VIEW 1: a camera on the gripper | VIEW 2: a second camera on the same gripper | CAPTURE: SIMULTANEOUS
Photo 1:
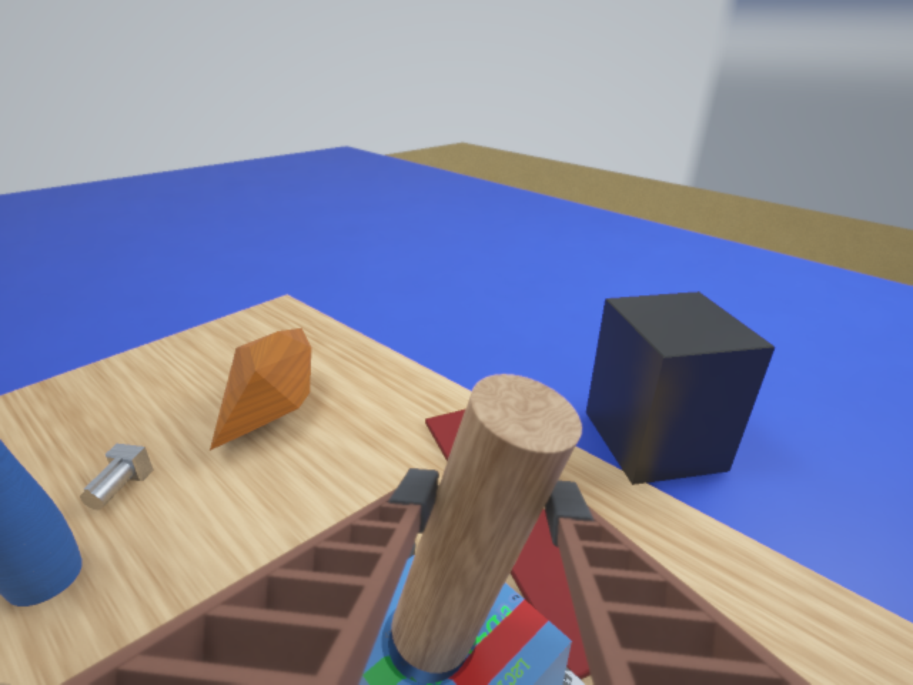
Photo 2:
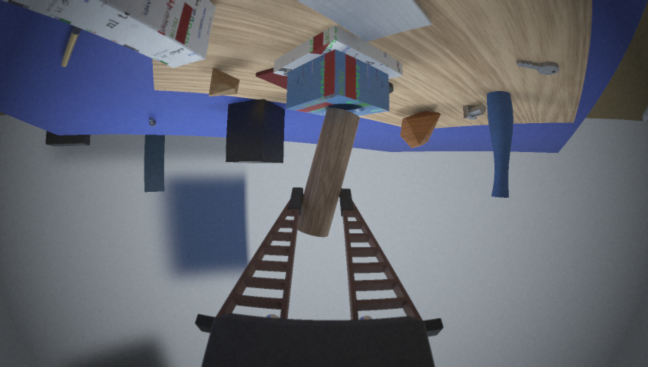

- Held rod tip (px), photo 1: (432, 628)
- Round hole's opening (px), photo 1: (429, 636)
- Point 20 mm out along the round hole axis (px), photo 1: (428, 597)
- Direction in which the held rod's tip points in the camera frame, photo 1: [-0.25, 0.82, 0.52]
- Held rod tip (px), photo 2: (343, 114)
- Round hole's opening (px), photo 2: (344, 108)
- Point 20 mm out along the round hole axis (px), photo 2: (344, 134)
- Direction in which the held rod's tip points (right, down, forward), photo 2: [0.26, -0.96, -0.05]
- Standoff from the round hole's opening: 4 mm
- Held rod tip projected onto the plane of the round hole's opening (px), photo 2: (343, 108)
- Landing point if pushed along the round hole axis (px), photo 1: (432, 637)
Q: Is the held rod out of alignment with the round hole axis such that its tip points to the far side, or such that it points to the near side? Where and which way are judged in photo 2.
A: Far side
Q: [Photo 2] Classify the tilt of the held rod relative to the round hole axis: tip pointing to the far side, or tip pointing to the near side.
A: Far side
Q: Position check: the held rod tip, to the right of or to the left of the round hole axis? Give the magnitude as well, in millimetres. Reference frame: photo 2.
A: 1 mm left
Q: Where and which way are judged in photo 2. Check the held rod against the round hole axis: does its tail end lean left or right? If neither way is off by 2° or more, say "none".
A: Left
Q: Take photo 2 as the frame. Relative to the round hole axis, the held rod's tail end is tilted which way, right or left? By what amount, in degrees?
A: 14° left
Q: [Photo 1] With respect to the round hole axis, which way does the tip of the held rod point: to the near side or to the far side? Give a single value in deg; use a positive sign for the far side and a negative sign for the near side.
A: +3
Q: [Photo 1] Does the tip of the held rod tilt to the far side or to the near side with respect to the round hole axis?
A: Far side
